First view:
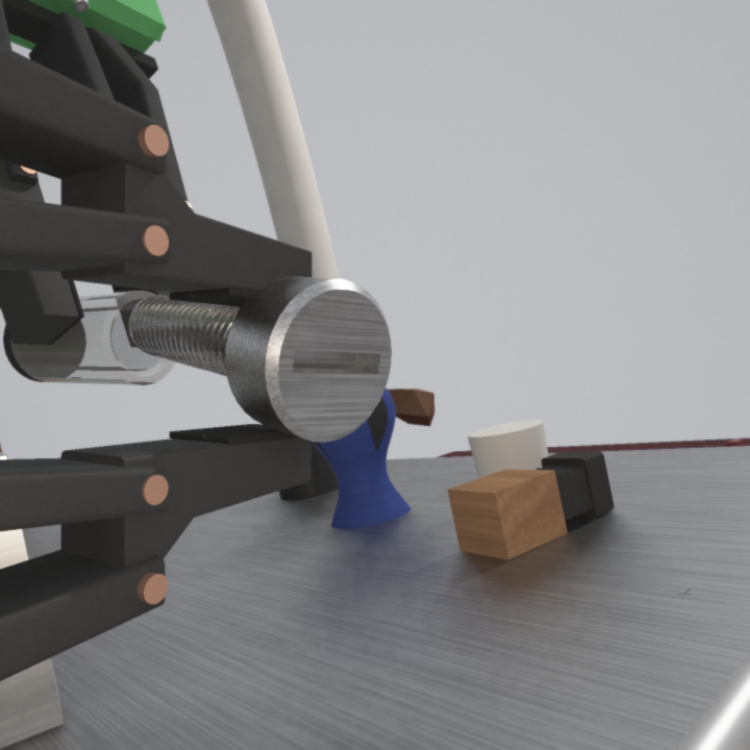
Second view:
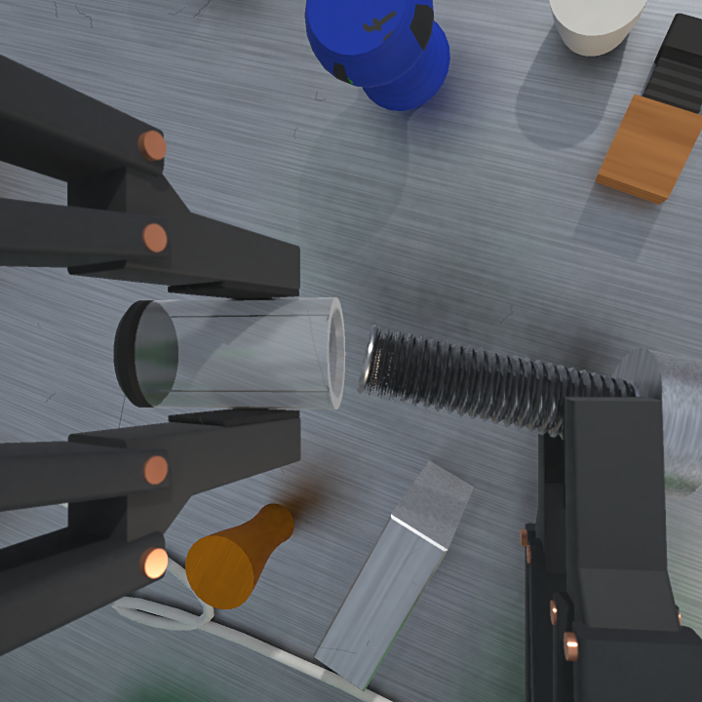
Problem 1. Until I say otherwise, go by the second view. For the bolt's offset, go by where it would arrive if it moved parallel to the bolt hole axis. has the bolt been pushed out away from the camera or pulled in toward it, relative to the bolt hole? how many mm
pulled in toward the camera, 3 mm
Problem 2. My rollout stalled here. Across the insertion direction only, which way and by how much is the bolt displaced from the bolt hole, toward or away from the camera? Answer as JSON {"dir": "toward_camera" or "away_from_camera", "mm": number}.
{"dir": "toward_camera", "mm": 3}
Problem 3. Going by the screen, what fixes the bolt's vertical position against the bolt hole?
Bring it higher
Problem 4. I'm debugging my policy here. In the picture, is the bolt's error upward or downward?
Downward
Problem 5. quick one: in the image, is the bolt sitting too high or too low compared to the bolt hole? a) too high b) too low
b
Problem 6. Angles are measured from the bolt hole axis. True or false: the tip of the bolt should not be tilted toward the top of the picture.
True
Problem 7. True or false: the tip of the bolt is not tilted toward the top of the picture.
False
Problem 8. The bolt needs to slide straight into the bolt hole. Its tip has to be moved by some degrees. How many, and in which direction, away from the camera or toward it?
8 degrees, away from the camera.
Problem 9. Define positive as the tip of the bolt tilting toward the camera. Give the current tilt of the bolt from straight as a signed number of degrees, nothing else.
8
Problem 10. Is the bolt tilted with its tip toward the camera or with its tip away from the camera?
It's tilted 8° with its tip toward the camera.
